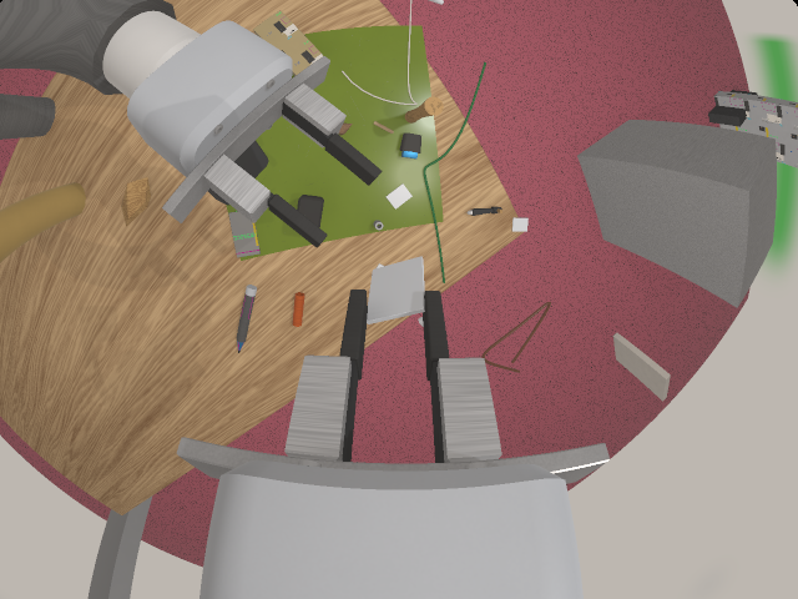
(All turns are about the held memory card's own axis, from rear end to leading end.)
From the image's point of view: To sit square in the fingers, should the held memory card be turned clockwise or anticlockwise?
Clockwise
